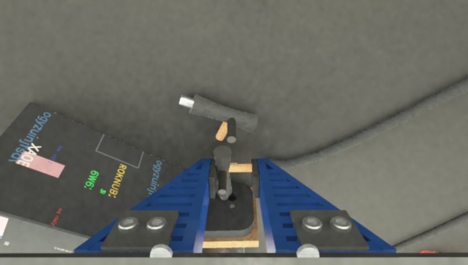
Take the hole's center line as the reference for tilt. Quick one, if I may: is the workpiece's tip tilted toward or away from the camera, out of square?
Toward
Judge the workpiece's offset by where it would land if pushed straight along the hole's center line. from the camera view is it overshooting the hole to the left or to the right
to the left
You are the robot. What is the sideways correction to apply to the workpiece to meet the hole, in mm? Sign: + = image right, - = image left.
+3.9 mm
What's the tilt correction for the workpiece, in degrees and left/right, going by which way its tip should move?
2° right
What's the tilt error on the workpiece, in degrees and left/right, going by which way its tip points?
2° left
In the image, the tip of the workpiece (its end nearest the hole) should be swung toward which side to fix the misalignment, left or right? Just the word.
right
